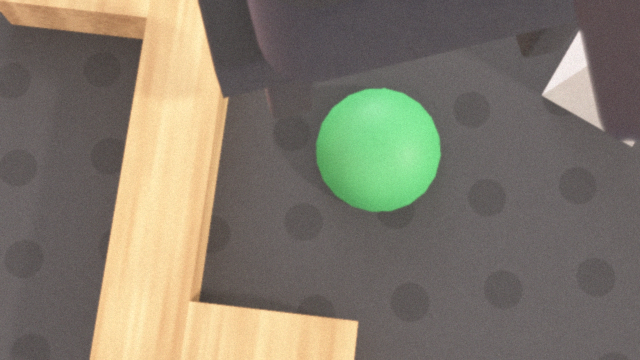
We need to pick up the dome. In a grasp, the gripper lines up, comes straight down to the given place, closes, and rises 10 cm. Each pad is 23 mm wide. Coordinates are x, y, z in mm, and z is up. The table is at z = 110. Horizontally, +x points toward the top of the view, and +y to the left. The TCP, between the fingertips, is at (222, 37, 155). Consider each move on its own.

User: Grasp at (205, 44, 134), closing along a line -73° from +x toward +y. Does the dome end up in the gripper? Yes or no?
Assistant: No

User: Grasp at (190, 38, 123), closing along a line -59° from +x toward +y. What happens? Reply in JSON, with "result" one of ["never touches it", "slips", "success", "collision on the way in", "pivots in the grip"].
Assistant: {"result": "slips"}
